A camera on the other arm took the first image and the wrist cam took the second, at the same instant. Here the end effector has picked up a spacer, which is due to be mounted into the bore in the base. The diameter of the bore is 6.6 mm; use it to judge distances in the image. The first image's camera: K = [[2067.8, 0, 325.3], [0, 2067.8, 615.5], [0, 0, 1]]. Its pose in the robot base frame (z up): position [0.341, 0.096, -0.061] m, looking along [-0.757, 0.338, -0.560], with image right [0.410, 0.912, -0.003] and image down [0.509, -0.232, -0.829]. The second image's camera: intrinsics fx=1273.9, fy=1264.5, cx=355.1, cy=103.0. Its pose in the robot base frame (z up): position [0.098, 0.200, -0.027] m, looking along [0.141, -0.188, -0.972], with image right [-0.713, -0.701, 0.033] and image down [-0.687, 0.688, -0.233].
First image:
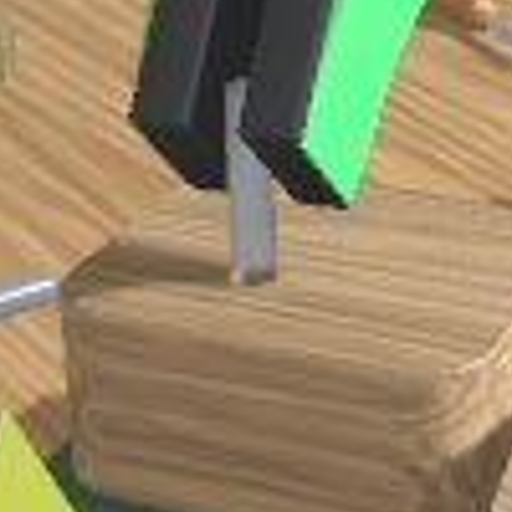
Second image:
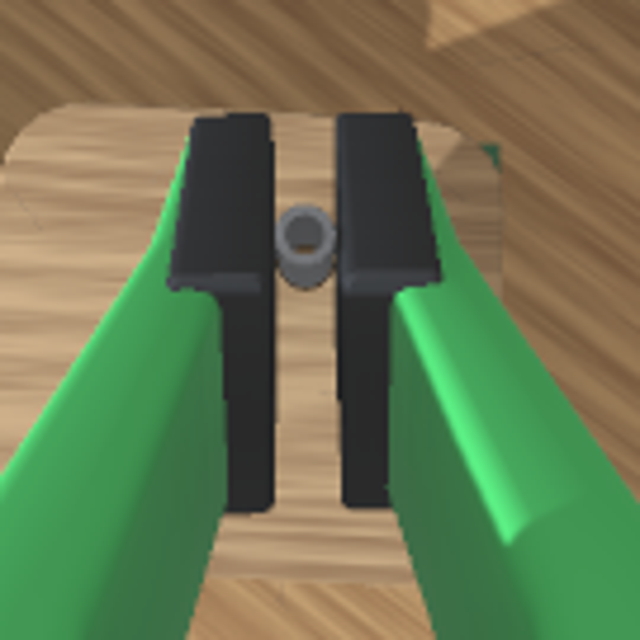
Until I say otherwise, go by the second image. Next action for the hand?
It's lined up and straight, so guide it straight in.
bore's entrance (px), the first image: [253, 274]
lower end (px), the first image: [253, 260]
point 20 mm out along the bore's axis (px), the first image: [249, 127]
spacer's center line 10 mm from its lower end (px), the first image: [251, 187]
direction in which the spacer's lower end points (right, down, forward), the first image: [0.00, 0.83, 0.56]
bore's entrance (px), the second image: [305, 262]
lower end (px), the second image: [305, 260]
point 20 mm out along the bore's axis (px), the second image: [304, 240]
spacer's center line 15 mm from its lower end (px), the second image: [305, 244]
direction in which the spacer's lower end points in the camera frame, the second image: [-0.03, 0.23, 0.97]
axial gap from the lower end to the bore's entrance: 2.1 mm
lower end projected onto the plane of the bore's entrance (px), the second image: [305, 262]
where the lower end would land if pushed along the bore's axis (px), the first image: [253, 274]
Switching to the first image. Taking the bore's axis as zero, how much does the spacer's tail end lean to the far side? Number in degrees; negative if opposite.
0
